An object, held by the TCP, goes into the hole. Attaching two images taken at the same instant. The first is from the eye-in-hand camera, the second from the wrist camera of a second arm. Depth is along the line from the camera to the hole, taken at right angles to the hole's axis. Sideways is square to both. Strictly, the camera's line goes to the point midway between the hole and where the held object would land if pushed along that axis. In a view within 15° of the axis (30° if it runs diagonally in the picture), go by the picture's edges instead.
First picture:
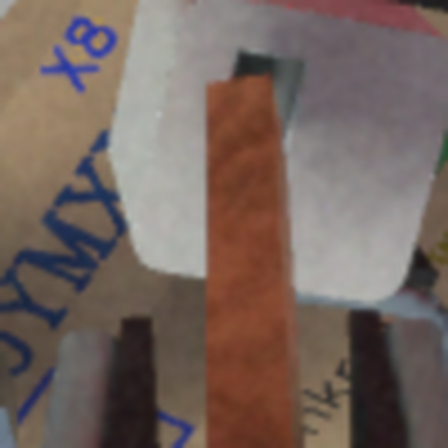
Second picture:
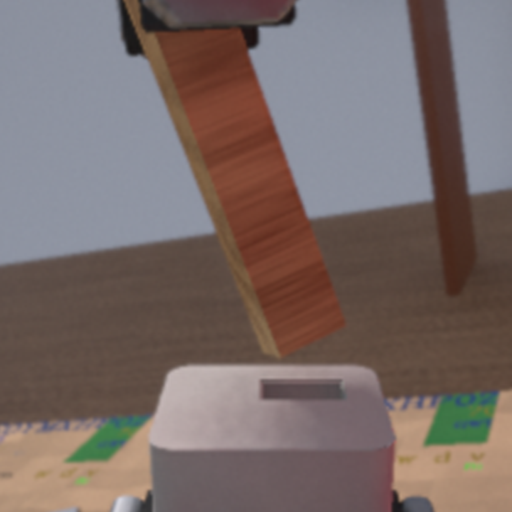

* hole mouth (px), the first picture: (260, 109)
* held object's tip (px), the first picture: (246, 121)
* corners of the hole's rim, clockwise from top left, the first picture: (239, 51), (305, 64), (280, 164), (215, 153)
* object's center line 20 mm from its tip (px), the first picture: (252, 290)
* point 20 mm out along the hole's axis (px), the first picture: (307, 190)
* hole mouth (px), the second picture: (302, 389)
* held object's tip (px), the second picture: (304, 339)
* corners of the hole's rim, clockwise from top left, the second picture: (263, 380), (340, 380), (344, 398), (262, 398)
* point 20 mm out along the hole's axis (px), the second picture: (305, 211)
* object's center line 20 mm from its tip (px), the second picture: (240, 169)
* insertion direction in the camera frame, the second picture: [0.00, 0.91, 0.41]
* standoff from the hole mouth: 5.2 mm
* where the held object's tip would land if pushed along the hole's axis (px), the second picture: (303, 382)
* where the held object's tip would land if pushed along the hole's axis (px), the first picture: (236, 102)
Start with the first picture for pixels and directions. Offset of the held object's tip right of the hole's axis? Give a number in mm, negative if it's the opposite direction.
-1.5
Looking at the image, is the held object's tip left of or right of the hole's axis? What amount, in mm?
1.5 mm left
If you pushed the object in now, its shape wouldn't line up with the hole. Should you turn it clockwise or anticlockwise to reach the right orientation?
Turn it clockwise.
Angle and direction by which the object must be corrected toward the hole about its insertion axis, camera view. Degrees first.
24° clockwise
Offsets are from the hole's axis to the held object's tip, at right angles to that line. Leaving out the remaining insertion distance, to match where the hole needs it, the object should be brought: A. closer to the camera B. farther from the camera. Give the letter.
B
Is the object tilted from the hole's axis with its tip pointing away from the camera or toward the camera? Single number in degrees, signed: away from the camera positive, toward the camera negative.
-14
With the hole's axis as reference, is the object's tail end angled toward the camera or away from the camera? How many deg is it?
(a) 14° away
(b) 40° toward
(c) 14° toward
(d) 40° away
a
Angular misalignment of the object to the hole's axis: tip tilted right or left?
right
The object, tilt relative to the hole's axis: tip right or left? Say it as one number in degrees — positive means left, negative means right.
-16
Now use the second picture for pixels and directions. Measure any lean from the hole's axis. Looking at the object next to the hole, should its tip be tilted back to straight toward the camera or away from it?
Its tip should be tilted back away from the camera.
